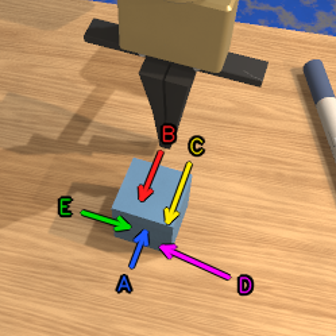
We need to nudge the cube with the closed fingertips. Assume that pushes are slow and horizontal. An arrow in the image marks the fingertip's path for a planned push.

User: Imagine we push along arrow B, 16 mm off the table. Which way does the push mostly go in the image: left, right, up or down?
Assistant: down

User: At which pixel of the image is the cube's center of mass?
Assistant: (152, 206)

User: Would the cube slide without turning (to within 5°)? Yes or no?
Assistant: No
